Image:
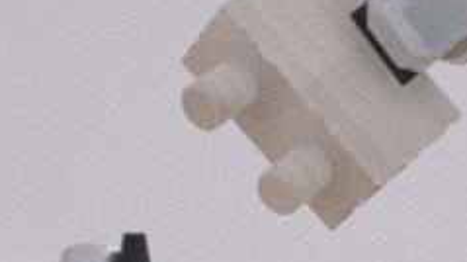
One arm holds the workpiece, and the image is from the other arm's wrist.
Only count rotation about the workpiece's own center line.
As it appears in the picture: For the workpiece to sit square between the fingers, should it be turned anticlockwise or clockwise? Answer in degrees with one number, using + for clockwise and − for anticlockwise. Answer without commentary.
7

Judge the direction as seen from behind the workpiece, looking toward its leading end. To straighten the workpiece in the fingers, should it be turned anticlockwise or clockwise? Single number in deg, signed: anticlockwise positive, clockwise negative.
7

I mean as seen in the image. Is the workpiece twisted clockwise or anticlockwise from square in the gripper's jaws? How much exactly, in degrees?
7° anticlockwise

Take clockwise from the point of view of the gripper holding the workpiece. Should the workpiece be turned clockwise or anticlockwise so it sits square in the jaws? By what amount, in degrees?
7° anticlockwise
